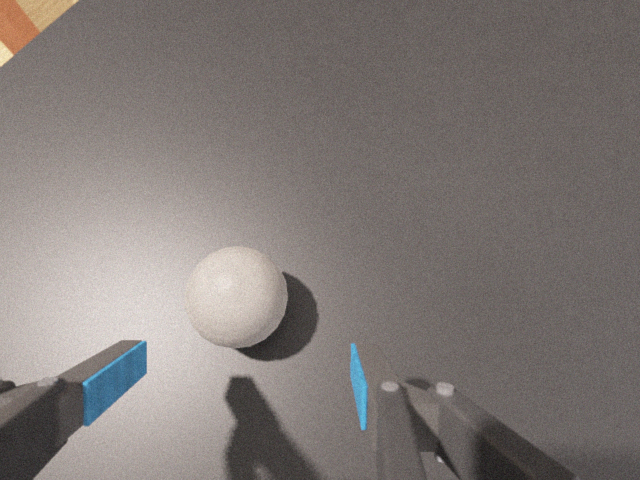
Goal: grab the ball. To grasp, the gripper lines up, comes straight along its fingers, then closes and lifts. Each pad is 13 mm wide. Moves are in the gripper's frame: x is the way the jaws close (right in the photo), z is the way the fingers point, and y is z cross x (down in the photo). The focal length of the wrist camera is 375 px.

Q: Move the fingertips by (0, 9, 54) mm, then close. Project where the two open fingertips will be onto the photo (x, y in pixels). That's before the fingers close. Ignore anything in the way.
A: (192, 336) and (340, 338)

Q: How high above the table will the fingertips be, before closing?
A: 8 mm

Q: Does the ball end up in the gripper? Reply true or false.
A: false
